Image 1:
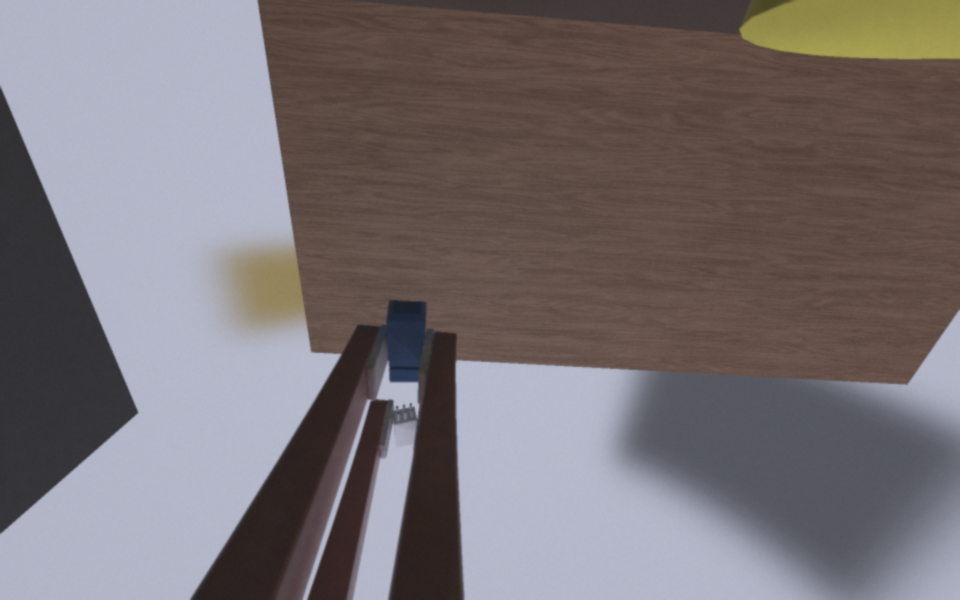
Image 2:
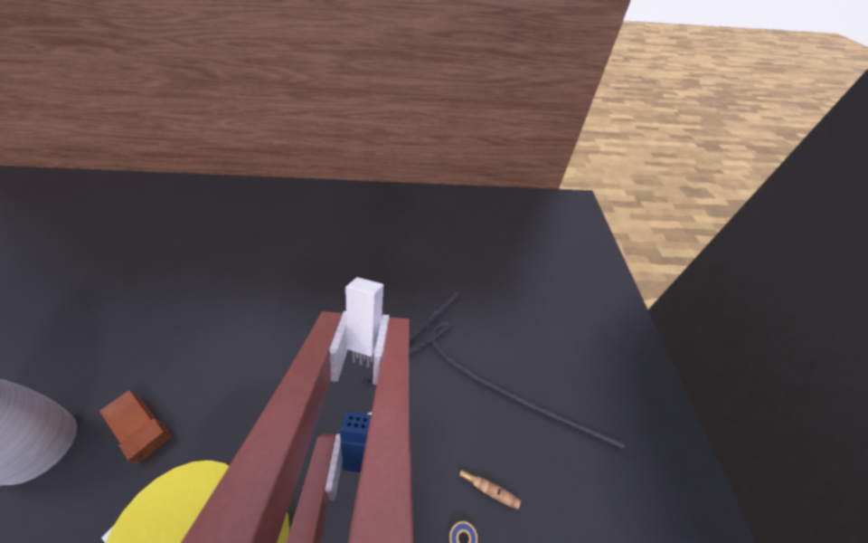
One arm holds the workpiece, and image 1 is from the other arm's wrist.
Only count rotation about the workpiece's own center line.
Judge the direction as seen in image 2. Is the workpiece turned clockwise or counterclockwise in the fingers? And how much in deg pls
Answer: clockwise, 18 degrees
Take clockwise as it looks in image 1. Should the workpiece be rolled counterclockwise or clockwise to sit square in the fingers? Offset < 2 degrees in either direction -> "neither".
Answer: clockwise
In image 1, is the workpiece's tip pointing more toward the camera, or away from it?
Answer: toward
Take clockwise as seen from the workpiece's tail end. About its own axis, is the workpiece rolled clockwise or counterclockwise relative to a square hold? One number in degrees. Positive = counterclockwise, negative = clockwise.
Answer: -18
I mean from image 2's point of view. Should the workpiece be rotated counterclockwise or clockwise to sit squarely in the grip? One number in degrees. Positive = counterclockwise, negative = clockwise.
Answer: 18
